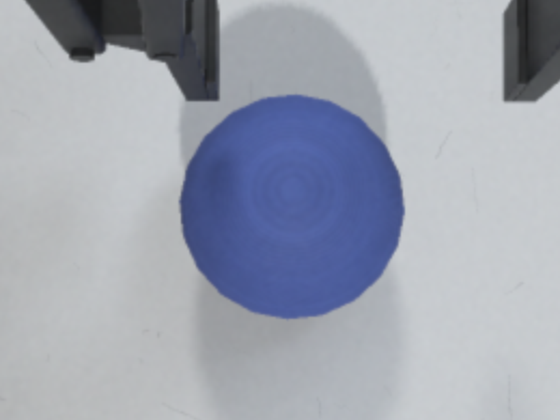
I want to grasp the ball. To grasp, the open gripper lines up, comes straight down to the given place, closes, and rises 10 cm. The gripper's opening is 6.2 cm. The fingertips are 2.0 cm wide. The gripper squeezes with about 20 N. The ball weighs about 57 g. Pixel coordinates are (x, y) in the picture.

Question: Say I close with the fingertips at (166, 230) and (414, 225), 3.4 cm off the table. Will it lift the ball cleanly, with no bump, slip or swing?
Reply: Yes
